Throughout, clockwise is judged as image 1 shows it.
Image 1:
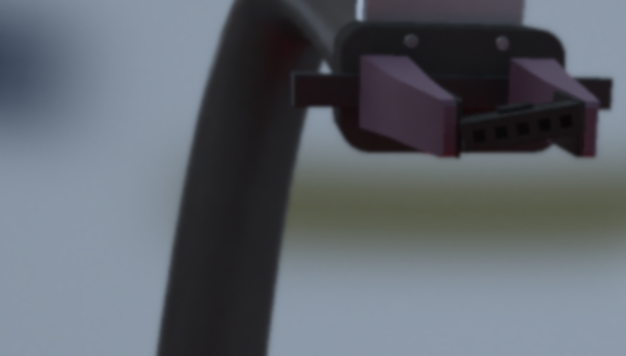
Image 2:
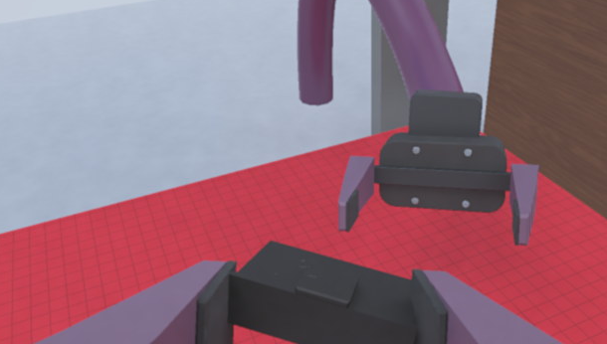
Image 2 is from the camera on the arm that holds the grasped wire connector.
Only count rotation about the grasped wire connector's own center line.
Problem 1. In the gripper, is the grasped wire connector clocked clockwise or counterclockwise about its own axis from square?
counterclockwise

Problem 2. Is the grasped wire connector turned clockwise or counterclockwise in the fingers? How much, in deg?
10 degrees counterclockwise
